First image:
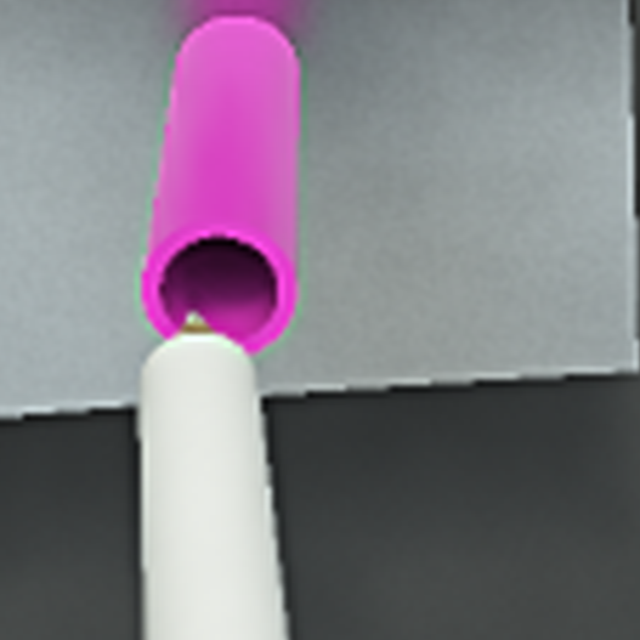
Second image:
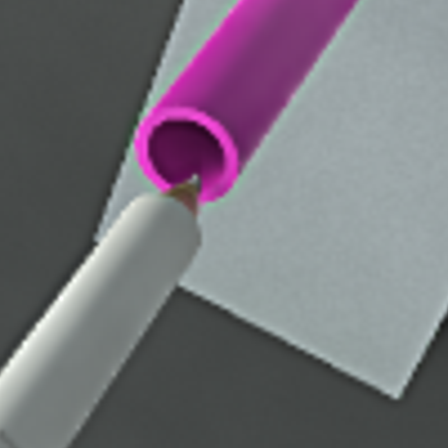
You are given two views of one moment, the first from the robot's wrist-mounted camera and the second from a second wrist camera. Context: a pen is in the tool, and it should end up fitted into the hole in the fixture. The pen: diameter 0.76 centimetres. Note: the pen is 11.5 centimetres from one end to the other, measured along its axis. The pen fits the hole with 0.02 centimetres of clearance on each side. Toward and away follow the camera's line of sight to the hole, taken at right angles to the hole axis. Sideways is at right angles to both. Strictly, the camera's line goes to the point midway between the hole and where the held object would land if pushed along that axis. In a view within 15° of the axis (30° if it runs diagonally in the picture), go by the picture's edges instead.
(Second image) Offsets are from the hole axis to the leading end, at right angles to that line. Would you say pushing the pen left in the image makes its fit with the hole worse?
No
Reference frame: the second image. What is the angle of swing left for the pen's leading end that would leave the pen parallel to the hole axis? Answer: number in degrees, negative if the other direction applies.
0
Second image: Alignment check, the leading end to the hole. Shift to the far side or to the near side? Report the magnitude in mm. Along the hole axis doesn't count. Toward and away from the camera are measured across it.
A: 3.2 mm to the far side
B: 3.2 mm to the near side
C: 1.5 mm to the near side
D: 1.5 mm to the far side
C
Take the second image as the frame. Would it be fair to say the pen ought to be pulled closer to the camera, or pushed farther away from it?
pulled
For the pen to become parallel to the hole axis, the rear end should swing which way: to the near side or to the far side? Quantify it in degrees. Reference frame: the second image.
far side, 4°
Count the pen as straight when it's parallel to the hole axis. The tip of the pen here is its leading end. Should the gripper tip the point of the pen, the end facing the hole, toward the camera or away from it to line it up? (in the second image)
Toward the camera
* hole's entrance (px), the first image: (219, 290)
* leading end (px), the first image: (194, 319)
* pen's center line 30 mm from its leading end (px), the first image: (208, 537)
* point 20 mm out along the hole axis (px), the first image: (208, 422)
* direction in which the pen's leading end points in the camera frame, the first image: [-0.05, -0.60, 0.80]
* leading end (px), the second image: (197, 180)
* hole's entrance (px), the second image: (186, 155)
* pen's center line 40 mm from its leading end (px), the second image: (36, 406)
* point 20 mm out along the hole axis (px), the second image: (104, 266)
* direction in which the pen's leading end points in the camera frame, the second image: [0.39, -0.52, 0.76]
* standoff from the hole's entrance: 0.2 mm
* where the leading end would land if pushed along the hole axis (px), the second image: (198, 179)
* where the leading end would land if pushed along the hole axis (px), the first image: (194, 318)
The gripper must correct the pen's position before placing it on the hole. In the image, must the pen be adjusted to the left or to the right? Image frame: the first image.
To the right
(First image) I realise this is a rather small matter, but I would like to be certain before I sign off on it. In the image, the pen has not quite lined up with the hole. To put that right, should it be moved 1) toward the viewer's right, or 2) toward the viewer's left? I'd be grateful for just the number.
1
